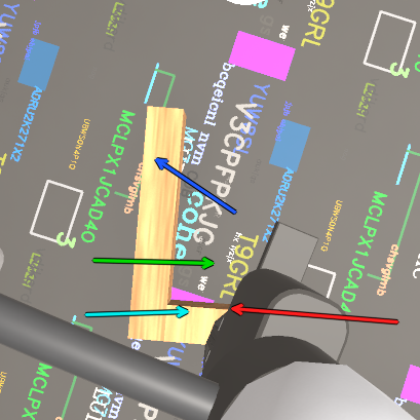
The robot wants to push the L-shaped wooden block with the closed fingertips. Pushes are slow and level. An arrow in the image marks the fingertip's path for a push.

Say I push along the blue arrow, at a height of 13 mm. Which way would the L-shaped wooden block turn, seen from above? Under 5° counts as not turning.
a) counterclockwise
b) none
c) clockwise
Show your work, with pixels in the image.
The push goes from (234, 212) to (157, 160).
In the image, it goes mostly left.
The center of mass is at (194, 265).
The push's line passes above the center of mass.
Pushing left, above the center of mass, turns it counterclockwise.
Answer: a
